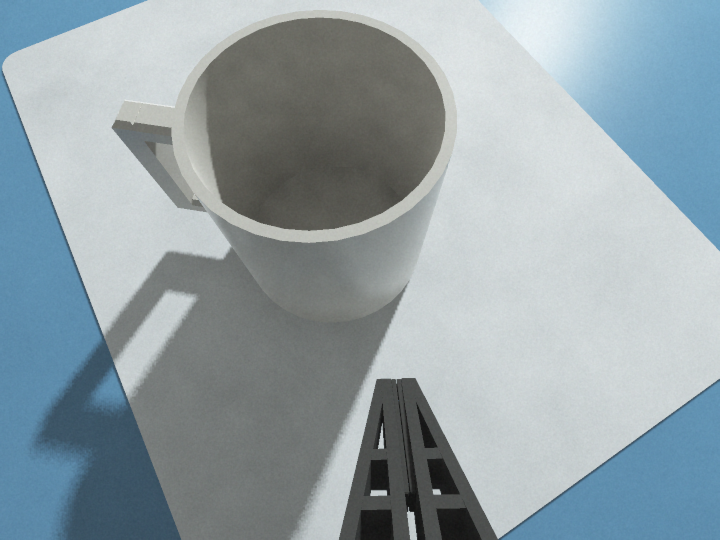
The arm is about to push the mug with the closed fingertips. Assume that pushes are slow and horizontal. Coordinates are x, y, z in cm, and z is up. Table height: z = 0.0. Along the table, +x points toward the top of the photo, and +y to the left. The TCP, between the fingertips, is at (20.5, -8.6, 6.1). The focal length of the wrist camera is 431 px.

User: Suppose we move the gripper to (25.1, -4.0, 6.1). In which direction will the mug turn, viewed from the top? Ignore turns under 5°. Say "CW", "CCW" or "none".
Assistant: CW

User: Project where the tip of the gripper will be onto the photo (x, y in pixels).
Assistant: (254, 244)
